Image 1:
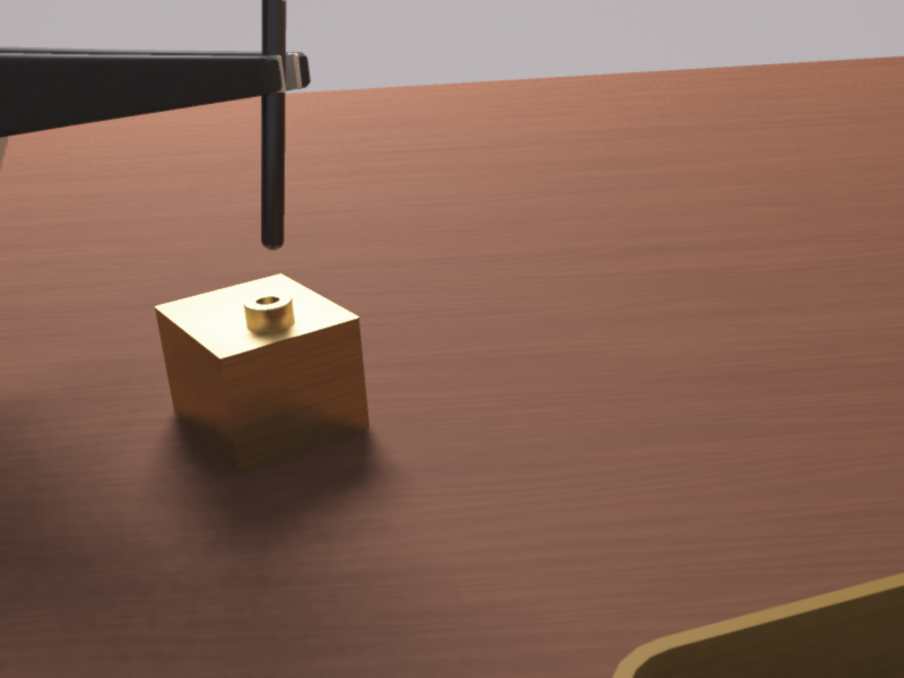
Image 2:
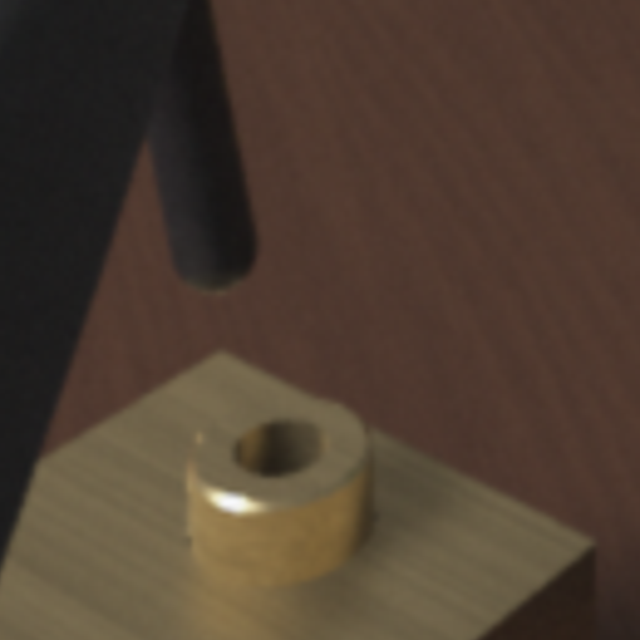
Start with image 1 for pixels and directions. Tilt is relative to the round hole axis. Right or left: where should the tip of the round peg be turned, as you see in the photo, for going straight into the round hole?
right

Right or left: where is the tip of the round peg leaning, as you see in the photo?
left

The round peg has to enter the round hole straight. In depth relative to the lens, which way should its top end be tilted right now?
Toward the lens

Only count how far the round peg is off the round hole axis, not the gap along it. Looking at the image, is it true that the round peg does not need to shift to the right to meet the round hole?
Yes

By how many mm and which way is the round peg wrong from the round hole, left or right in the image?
2.8 mm right

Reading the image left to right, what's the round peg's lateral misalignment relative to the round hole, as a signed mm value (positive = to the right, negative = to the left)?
+2.8 mm

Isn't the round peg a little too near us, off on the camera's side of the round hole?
No

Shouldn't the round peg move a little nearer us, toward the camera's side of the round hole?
Yes

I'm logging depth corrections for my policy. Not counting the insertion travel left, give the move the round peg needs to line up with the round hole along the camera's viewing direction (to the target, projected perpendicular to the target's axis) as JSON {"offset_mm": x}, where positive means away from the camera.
{"offset_mm": -2.5}
